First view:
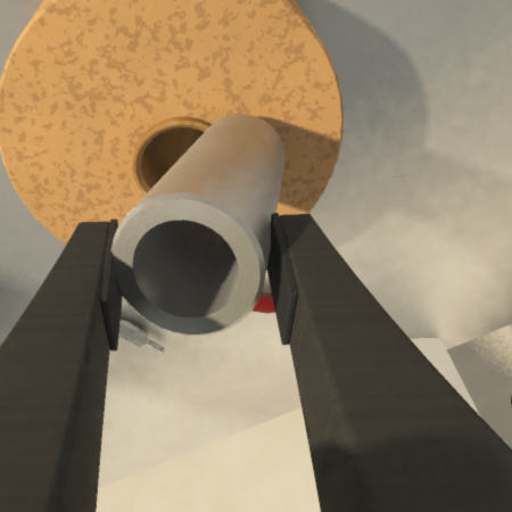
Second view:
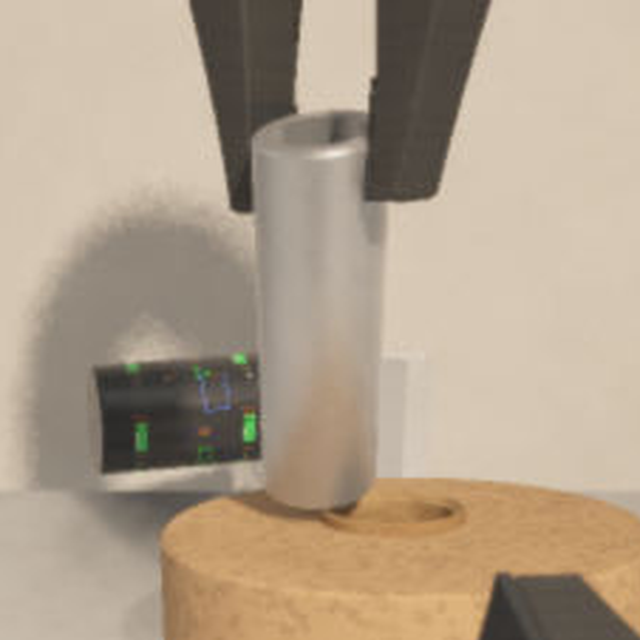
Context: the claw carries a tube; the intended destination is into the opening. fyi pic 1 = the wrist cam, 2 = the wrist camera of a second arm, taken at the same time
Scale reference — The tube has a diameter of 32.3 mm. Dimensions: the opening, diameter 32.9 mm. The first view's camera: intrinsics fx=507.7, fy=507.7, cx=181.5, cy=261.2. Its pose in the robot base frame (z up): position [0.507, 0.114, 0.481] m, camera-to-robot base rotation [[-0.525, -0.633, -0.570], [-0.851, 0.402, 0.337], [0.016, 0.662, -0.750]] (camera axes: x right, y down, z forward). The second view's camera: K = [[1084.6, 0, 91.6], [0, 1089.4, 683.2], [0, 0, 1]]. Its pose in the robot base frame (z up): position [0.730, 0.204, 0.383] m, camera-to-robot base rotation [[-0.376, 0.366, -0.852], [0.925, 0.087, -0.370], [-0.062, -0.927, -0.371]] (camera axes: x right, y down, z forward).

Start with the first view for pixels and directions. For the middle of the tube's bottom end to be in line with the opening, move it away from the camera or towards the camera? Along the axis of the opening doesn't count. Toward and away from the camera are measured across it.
away

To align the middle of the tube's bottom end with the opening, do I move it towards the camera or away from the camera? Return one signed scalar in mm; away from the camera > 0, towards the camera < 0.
5

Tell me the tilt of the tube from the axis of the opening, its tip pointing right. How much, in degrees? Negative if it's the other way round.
11

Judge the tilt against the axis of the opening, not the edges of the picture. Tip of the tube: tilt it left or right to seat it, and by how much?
Left by 11°

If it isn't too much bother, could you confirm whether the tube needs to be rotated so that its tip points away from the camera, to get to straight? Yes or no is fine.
No
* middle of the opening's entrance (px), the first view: [183, 168]
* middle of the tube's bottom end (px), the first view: [240, 159]
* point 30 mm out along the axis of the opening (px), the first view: [185, 215]
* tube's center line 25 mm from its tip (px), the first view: [230, 177]
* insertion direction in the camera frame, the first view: [-0.02, -0.66, 0.75]
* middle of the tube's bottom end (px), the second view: [318, 477]
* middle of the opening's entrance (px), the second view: [393, 507]
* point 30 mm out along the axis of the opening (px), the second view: [397, 398]
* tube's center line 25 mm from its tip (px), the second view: [319, 399]
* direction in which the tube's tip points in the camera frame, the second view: [0.14, 0.73, 0.67]
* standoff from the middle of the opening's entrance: 7 mm
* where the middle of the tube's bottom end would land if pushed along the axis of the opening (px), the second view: [318, 502]
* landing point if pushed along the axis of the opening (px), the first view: [238, 149]

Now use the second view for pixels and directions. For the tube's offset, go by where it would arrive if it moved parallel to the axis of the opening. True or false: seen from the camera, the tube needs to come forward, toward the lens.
True

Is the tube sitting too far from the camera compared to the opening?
Yes

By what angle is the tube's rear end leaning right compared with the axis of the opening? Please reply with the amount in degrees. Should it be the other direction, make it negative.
0
